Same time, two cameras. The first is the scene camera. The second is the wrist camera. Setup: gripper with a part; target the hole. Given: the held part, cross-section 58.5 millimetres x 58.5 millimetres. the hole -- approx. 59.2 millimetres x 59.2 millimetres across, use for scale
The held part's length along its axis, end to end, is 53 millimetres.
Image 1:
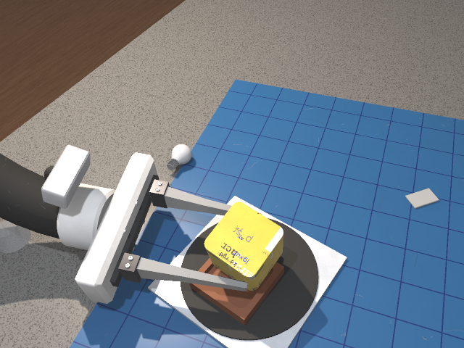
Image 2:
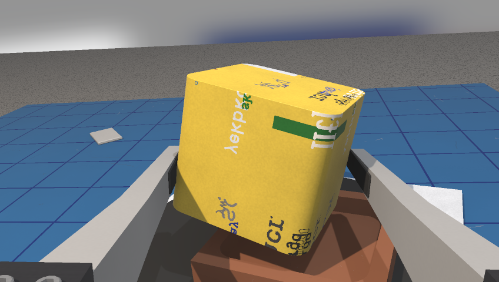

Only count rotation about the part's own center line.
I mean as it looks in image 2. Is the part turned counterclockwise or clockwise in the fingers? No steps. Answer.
Clockwise
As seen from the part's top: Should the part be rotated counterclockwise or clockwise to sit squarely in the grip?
Counterclockwise
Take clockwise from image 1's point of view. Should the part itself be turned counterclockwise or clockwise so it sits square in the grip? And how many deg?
24° counterclockwise
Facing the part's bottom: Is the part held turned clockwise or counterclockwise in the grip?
Counterclockwise
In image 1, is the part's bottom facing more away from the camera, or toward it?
Away
